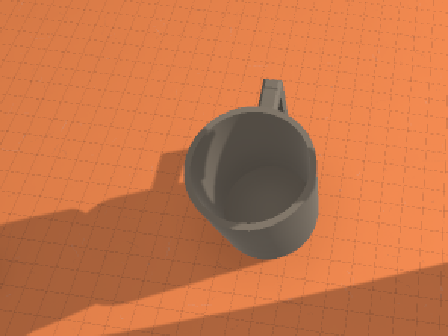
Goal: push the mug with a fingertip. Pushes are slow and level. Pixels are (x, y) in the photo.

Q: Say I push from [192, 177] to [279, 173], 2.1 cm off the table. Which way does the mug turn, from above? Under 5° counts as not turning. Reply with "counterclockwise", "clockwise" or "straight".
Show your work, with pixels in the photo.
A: In the photo, it goes mostly right.
The center of mass is at [264, 184]. Projected to the push's height, it's at [267, 192].
The push's line passes above the center of mass.
Pushing right, above the center of mass, turns it clockwise.
Answer: clockwise
